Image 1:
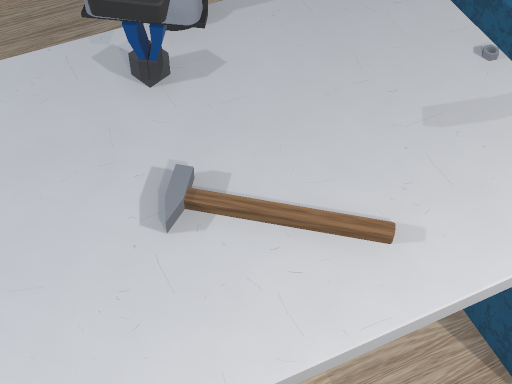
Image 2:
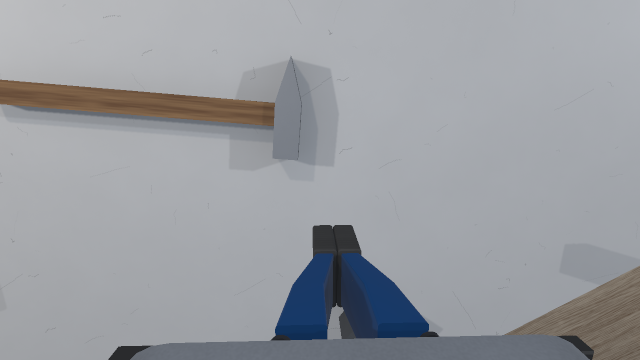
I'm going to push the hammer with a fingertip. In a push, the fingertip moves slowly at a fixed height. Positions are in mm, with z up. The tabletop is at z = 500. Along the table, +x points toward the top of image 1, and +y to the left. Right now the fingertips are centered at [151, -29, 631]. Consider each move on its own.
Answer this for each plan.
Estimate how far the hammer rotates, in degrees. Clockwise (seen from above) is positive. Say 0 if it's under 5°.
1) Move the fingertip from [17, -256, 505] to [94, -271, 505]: -18
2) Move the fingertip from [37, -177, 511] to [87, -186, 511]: -20
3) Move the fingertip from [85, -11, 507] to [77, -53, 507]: -7
